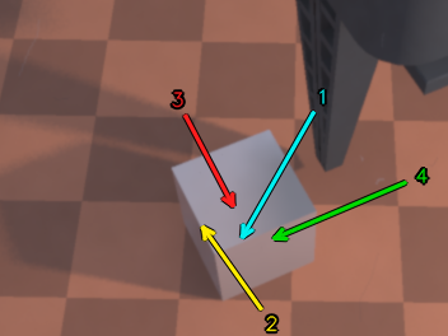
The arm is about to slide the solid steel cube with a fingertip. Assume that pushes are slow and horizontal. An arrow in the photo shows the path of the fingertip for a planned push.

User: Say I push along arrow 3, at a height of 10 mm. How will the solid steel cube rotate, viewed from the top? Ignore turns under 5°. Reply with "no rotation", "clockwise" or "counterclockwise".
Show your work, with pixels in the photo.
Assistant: The push goes from [185, 115] to [232, 205].
In the photo, it goes mostly down.
The center of mass is at [245, 216]. Projected to the push's height, it's at [247, 229].
The push's line passes through the center of mass.
Pushing down, through the center of mass, slides it with almost no turn.
Answer: no rotation
